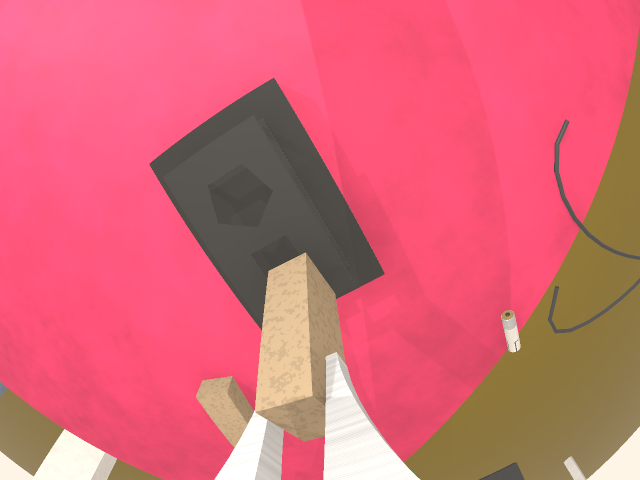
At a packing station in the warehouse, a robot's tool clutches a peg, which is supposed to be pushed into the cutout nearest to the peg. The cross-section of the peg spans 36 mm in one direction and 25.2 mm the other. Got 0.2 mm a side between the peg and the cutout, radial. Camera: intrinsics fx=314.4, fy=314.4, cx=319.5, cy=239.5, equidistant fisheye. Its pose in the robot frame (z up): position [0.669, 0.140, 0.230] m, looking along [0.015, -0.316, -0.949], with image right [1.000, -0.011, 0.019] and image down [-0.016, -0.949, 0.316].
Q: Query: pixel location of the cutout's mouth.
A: (284, 268)
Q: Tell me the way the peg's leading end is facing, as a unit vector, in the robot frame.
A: [-0.04, 0.23, -0.97]
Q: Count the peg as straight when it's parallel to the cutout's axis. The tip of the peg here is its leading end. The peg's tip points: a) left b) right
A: a
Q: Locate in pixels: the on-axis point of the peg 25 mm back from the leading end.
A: (303, 312)
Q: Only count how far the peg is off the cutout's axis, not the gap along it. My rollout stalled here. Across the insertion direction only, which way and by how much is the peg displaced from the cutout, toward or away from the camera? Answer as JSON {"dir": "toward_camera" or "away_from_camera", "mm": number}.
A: {"dir": "away_from_camera", "mm": 3.6}
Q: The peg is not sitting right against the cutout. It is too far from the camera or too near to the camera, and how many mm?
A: Too far from the camera, by 3.6 mm.
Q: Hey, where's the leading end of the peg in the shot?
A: (302, 282)
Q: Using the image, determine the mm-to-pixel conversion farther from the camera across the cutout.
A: 1.5
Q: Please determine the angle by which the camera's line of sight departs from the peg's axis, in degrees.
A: 39
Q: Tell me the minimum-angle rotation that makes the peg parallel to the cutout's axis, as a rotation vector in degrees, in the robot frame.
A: [-13, -2, 0]
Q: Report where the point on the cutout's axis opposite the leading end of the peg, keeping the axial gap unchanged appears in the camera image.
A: (282, 274)
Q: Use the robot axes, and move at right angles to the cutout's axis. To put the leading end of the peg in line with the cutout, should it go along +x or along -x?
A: -x
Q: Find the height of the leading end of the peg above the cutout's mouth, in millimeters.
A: 8.7
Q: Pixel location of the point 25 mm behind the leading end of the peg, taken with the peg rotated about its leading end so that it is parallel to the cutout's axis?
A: (301, 303)
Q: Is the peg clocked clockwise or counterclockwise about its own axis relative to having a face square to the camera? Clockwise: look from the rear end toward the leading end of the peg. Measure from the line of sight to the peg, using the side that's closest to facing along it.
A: Counterclockwise
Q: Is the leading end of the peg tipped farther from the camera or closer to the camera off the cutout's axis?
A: Closer
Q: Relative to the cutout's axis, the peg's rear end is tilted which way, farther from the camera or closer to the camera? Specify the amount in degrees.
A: 13° farther
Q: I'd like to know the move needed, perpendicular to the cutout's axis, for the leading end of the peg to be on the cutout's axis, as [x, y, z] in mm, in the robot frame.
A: [-11.7, 5.6, 0.0]
